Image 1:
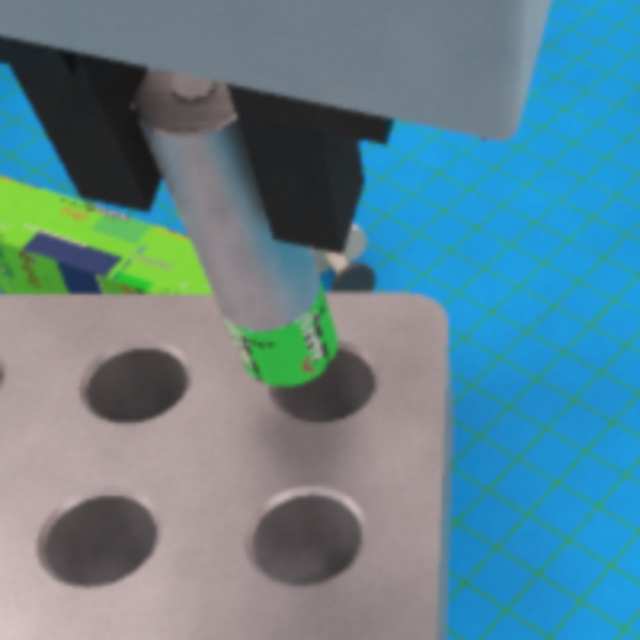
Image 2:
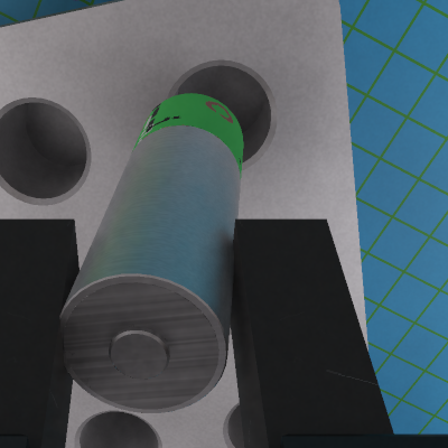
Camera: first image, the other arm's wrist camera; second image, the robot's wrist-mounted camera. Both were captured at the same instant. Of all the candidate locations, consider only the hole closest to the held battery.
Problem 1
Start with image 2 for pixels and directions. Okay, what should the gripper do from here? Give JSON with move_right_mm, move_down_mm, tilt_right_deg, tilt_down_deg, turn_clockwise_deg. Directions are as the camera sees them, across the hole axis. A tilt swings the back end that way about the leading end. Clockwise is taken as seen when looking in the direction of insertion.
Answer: {"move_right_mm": 5.4, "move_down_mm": -2.5, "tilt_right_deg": 2, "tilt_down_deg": -7, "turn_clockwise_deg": 0}
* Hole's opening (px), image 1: (324, 380)
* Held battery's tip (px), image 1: (289, 347)
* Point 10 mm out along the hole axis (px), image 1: (318, 349)
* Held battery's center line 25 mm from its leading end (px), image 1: (261, 270)
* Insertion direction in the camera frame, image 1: [0.00, 0.58, 0.82]
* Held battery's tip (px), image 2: (191, 144)
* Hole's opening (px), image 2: (219, 119)
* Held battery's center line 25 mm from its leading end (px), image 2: (179, 194)
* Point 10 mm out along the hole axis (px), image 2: (218, 129)
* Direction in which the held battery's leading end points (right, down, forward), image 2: [0.13, -0.54, 0.83]
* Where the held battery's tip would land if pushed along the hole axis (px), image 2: (194, 130)
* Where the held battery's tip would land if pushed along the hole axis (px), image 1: (297, 385)
